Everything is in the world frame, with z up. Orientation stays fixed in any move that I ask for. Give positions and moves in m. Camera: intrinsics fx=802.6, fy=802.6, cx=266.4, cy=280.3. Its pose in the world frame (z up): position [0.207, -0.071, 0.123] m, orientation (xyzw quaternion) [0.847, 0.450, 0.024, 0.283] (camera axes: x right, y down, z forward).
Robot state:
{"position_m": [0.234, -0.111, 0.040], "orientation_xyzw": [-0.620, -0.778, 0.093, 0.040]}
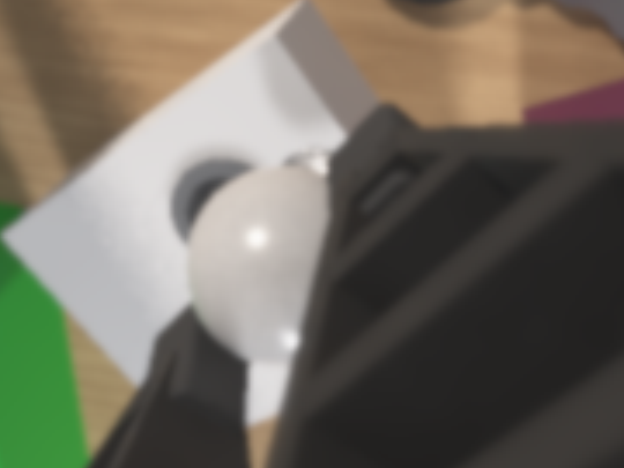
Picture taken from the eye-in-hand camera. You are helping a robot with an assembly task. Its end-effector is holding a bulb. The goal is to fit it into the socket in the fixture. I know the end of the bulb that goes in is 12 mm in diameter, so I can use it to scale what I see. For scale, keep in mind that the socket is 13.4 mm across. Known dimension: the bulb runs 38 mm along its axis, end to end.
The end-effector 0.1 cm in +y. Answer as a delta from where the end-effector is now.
[0.000, 0.001, 0.000]

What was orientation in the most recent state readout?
[-0.620, -0.778, 0.093, 0.040]
